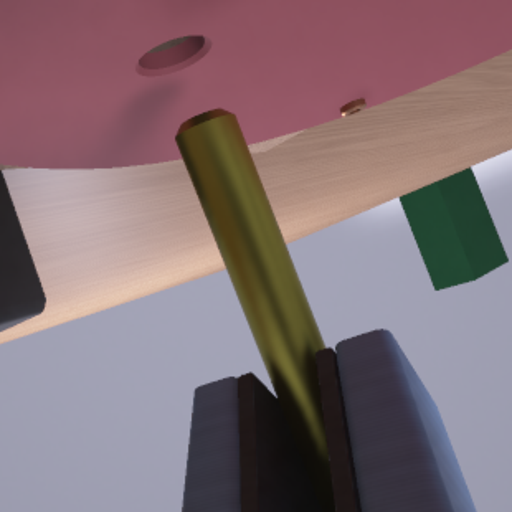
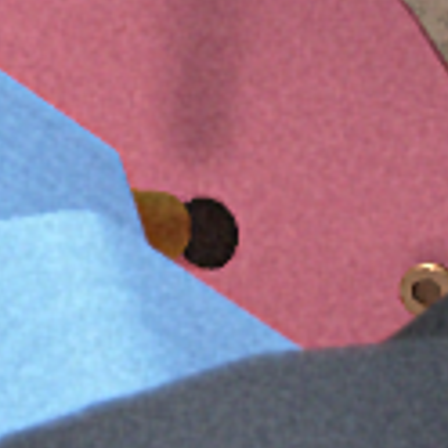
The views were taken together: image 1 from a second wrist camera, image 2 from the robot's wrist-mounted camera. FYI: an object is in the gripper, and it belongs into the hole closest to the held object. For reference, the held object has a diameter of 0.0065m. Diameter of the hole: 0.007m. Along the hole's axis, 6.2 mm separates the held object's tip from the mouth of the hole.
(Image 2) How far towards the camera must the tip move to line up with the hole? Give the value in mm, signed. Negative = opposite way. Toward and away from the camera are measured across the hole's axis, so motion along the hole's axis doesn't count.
0.6
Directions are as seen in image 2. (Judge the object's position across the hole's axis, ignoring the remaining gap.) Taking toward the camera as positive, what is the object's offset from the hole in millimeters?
-0.6 mm
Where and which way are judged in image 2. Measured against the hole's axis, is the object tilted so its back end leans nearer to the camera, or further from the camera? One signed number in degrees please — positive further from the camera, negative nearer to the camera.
2.0
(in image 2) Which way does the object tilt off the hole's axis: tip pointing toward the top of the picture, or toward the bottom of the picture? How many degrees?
down, 6.9°
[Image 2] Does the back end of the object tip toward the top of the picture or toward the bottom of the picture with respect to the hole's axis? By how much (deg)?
up, 6.9°
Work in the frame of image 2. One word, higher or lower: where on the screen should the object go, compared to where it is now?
lower
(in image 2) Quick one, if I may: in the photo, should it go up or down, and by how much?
Down, 1.4 mm
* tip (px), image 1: [201, 117]
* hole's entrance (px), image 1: [173, 56]
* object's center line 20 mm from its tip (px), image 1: [273, 302]
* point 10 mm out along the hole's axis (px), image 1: [208, 150]
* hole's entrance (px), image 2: [199, 235]
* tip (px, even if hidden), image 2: [161, 228]
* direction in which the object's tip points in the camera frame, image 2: [0.61, 0.01, 0.79]
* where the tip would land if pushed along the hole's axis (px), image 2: [189, 222]
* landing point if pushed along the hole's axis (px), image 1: [179, 60]
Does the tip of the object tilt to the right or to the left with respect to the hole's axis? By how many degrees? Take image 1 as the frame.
left, 1.0°
